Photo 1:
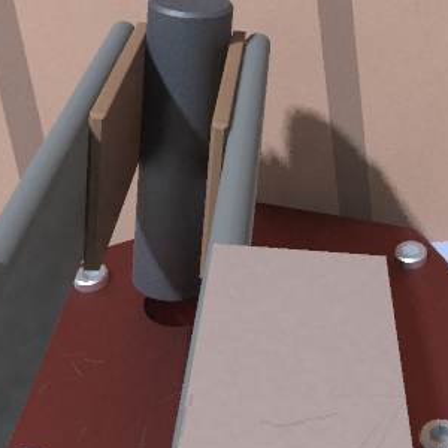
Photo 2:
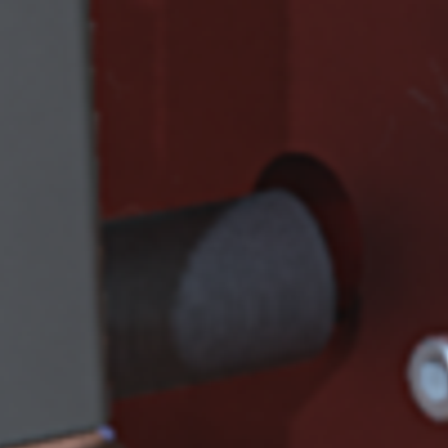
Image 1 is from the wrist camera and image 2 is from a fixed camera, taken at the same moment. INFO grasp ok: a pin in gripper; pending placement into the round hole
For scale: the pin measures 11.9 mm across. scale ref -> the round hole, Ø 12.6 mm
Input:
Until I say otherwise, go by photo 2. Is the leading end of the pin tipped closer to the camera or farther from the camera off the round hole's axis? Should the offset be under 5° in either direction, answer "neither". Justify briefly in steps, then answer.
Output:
If it were straight, the pin would be seen about 52° from end-on
It's seen about 62° from end-on
Its tail end leans 62 - 52 = 10° farther from the camera, so its leading end points closer to the camera
Answer: closer

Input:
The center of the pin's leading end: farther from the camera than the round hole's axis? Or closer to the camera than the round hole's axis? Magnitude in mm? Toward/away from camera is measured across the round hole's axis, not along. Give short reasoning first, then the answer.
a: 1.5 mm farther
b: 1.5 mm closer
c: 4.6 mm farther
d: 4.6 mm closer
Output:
Photo 2: leading end at (296, 275), round hole at (303, 241)
Photo 1: leading end at (171, 280), round hole at (185, 298)
Let g be the gap along the axis, d the offset away from photo 2's camera, and s the offset downward in photo 2
s ≈ 2.2 mm
In photo 2 it looks 0.8 mm out along the axis: 0.78 g + 0.62 d = 0.8
In photo 1 it looks -1.7 mm across the axis (right is positive): 0.99 d - 0.11 s = -1.7
Solving: g = 2.2 mm, d = -1.5 mm
Answer: b
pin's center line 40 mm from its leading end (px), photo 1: (189, 34)
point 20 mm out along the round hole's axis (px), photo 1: (170, 184)
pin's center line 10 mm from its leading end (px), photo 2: (166, 299)
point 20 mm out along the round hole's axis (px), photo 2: (66, 280)
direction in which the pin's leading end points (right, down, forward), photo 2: [0.92, -0.14, 0.35]
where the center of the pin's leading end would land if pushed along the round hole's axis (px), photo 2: (321, 270)
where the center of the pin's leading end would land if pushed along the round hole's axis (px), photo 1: (173, 292)

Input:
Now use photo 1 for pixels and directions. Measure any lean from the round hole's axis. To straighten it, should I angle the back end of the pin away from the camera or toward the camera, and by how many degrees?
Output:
Toward the camera, 2 degrees

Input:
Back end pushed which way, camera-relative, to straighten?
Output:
Toward the camera.
